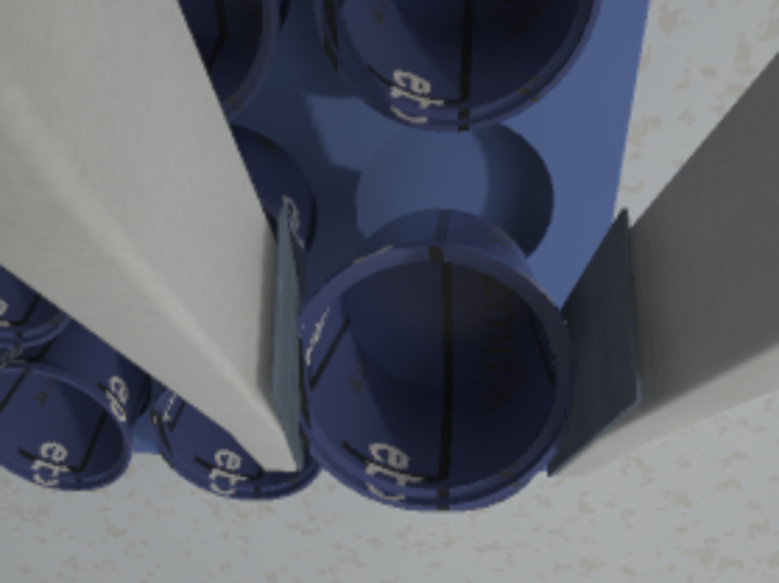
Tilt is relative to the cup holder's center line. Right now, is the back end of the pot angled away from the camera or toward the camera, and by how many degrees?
Toward the camera, 17 degrees

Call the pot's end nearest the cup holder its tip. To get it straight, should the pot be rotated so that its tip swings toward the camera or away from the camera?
Toward the camera

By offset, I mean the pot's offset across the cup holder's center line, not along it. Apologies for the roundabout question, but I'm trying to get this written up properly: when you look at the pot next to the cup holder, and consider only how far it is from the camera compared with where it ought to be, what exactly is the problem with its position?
It's too far from the camera

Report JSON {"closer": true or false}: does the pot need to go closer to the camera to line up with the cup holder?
{"closer": true}

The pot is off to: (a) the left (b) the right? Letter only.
a
